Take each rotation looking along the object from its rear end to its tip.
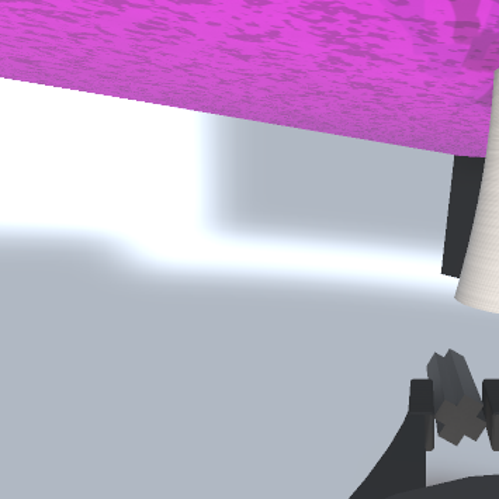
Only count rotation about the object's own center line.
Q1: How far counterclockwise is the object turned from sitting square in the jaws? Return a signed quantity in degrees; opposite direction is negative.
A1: -31

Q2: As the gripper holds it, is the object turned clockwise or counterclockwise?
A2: clockwise
